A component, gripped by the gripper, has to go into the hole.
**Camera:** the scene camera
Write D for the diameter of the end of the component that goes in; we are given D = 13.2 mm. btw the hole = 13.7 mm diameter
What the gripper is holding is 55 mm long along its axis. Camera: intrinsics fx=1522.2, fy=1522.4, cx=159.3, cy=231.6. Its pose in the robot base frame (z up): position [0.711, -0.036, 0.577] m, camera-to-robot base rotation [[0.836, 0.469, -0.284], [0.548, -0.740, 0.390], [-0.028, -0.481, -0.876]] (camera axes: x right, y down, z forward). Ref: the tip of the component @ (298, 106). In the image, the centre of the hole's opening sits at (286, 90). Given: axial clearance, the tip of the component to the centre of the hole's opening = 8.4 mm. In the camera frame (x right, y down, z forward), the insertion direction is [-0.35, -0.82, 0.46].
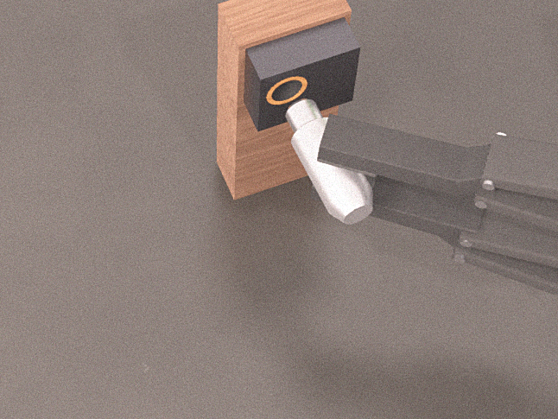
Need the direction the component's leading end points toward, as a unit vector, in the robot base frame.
[-0.83, 0.56, 0.00]

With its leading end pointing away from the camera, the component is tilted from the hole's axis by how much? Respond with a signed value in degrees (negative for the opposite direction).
-1

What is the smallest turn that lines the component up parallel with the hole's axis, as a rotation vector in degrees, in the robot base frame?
[0, 0, -2]

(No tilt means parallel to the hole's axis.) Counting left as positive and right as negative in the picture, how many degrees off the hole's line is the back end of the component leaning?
-2°

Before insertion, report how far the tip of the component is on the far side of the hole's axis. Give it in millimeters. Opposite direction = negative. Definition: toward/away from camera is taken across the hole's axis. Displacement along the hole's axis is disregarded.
+0.9

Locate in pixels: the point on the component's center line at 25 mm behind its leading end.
(324, 154)

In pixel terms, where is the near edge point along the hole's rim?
(283, 83)

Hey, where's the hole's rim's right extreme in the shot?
(301, 83)

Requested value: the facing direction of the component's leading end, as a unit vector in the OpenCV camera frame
[-0.38, -0.81, 0.45]

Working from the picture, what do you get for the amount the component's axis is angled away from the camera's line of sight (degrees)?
61

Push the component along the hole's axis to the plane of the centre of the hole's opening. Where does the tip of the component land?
(290, 90)
